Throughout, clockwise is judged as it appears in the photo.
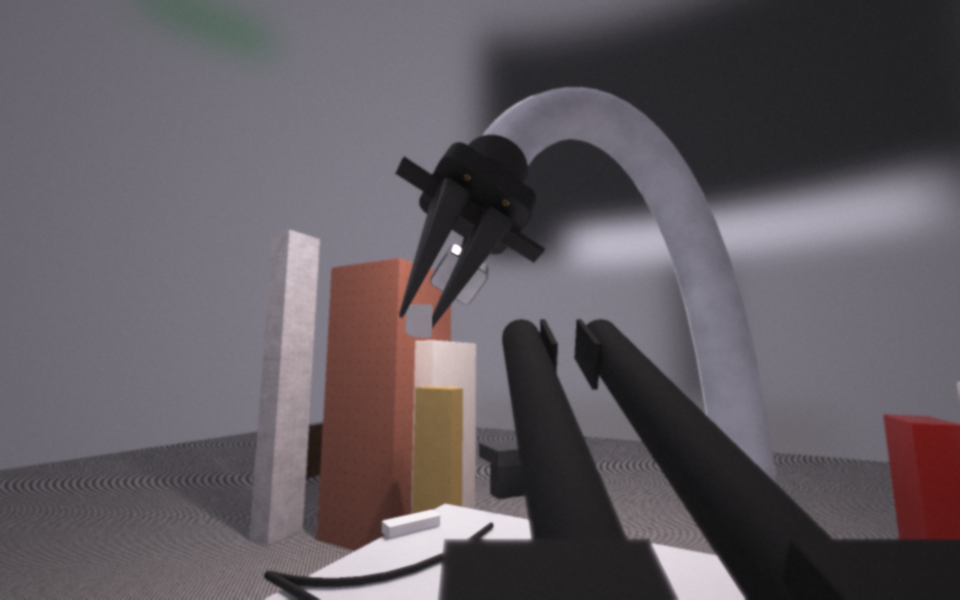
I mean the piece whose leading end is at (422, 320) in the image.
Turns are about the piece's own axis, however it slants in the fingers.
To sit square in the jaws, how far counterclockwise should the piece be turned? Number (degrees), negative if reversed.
-29

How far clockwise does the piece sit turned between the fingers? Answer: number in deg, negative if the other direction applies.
-29
